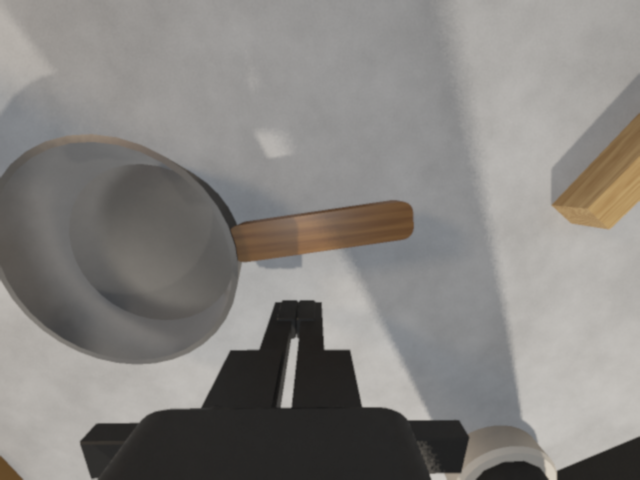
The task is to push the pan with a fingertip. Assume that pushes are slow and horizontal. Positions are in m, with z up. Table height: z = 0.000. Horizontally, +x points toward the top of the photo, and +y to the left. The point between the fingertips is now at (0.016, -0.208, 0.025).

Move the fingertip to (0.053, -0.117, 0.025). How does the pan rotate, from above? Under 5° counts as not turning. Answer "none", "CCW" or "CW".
none

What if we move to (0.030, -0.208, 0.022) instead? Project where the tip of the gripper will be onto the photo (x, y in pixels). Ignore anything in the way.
(298, 288)

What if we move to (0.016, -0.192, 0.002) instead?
(279, 293)

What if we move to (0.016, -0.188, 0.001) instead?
(274, 292)

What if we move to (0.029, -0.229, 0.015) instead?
(330, 283)
